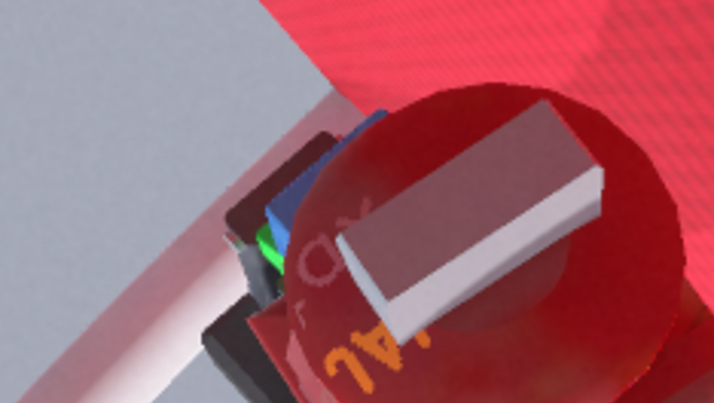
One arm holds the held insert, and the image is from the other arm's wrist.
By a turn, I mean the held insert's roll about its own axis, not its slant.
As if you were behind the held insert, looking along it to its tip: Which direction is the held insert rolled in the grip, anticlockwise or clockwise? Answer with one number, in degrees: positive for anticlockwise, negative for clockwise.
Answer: +9
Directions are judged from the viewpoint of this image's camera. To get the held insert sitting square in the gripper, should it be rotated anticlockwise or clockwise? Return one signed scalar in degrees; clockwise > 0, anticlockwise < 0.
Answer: -9
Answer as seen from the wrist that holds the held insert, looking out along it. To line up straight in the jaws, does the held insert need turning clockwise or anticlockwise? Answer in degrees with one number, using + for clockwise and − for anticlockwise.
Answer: +9
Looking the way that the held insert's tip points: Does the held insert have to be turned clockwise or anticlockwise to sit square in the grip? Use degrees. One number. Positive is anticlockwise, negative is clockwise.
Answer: -9
